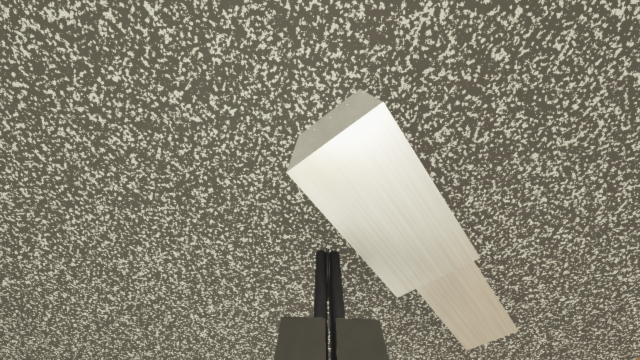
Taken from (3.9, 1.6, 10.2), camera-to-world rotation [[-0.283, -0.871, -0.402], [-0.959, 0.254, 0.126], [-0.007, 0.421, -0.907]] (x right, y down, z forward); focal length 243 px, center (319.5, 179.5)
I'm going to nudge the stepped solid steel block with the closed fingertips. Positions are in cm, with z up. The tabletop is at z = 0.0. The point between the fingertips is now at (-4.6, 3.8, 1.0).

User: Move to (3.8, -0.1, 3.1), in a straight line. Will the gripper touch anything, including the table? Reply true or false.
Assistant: true

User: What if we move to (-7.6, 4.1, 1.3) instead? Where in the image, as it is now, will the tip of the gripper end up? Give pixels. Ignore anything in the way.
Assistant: (336, 309)
